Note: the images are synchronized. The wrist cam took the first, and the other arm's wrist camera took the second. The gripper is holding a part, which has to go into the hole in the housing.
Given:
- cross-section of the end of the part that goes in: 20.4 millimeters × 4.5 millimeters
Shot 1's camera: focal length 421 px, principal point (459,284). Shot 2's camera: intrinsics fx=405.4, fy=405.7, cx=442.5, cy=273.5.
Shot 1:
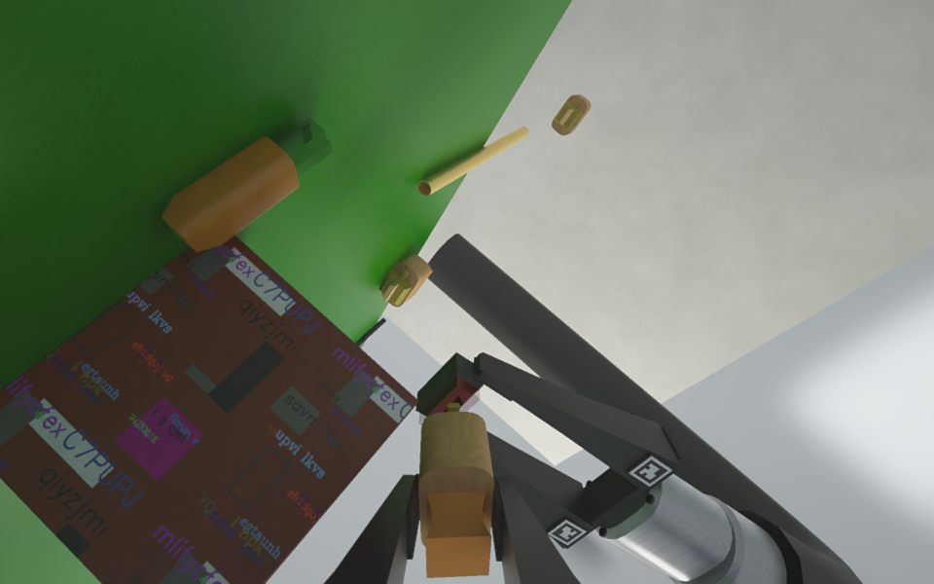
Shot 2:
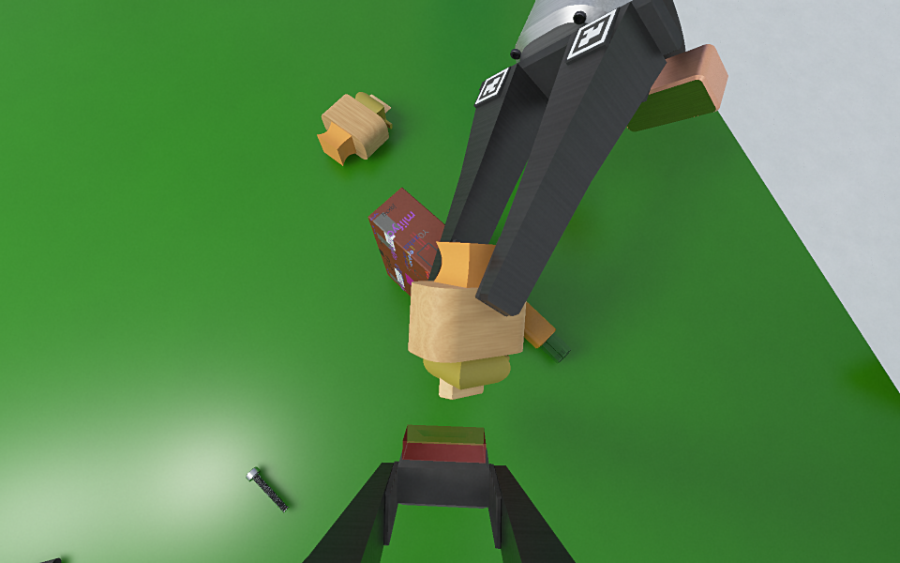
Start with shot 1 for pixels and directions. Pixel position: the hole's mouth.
(448,411)

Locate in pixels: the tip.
(452,421)

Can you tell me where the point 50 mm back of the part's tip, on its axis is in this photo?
(457,535)

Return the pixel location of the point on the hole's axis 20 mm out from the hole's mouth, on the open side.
(448,446)

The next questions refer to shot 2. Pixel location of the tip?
(464,394)

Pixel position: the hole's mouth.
(444,433)

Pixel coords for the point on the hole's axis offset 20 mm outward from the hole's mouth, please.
(445,381)

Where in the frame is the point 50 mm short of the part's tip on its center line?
(472,262)

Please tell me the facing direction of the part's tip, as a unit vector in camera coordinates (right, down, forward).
[-0.06, 1.00, 0.07]

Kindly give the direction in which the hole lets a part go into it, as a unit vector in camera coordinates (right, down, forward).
[-0.02, 1.00, 0.06]

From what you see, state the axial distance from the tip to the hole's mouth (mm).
13.8 mm

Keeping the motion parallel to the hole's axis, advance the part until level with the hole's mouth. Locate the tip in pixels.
(463,430)

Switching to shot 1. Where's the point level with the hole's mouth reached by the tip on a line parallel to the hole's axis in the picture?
(451,399)

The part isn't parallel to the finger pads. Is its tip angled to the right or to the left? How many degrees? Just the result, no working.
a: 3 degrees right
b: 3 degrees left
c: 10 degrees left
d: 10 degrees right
b

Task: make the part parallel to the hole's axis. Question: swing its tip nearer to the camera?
Yes

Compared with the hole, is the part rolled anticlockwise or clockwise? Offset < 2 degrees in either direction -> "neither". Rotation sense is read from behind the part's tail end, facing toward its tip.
Anticlockwise

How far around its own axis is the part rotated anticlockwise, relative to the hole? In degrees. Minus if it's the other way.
38

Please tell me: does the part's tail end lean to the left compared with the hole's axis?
No

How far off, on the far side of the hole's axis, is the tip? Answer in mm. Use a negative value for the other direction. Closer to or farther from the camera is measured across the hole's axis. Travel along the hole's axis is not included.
-7.8
